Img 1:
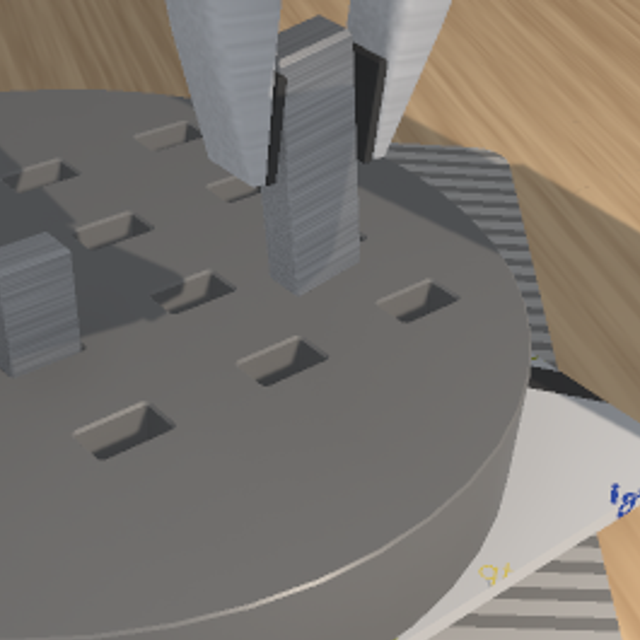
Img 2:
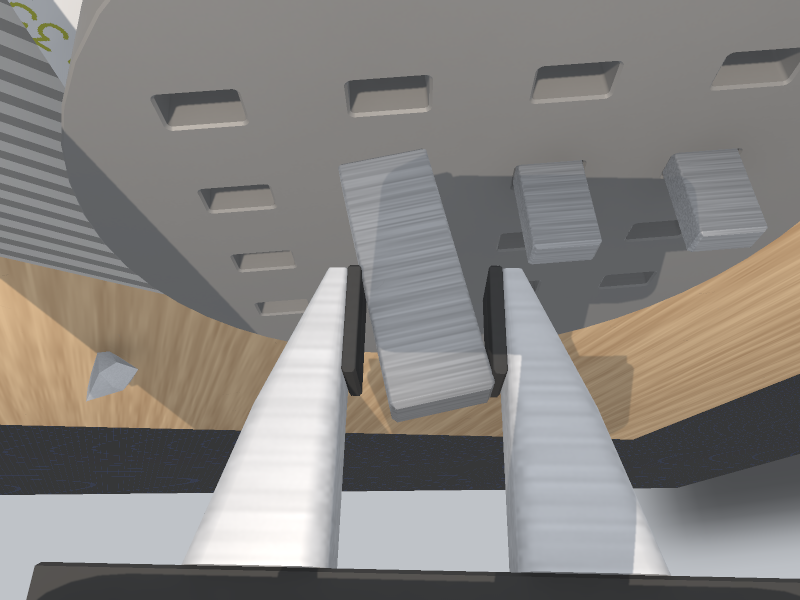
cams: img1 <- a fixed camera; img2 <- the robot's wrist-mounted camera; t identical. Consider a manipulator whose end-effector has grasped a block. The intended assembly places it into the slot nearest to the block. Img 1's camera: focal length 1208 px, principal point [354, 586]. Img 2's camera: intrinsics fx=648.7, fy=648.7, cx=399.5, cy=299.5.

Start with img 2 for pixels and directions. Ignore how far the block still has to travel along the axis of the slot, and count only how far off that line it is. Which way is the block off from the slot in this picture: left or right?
left
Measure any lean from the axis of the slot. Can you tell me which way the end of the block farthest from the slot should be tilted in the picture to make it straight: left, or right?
Left
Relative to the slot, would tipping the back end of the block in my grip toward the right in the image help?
No
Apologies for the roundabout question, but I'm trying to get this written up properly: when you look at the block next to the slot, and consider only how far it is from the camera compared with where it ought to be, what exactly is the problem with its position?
It's too close to the camera
